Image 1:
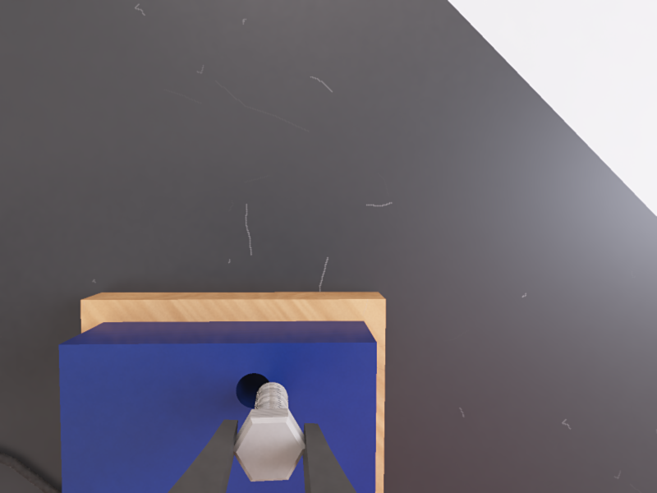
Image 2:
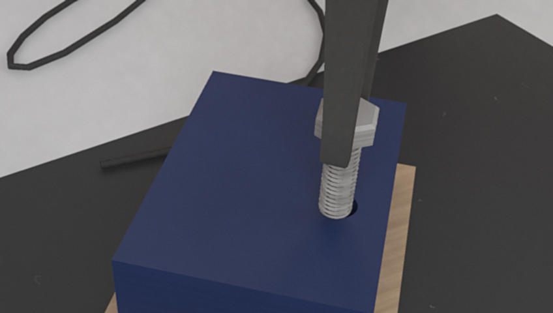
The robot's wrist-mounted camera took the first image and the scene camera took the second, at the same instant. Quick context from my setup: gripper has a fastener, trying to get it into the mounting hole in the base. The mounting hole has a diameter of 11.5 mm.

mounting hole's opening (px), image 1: (253,390)
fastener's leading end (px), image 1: (272,397)
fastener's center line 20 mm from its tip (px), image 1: (270,423)
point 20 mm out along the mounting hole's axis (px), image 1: (246,415)
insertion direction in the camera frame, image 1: [-0.05, -0.05, 1.00]
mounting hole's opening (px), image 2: (339,204)
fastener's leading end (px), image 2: (334,207)
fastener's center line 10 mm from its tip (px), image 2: (338,182)
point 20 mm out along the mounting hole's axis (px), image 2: (346,153)
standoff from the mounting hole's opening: 4 mm
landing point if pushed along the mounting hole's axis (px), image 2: (333,217)
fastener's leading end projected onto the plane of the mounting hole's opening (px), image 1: (272,392)

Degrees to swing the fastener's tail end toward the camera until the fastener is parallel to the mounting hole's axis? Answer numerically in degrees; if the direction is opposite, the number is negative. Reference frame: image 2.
-3

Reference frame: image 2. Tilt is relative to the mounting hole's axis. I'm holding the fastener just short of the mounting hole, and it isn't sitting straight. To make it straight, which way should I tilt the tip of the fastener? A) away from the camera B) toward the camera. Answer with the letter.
B

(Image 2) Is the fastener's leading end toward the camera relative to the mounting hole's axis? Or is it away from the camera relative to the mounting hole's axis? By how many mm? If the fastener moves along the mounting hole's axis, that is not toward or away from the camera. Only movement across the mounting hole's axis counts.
6 mm toward

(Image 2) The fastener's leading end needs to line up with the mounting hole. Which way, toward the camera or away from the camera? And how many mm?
6 mm away
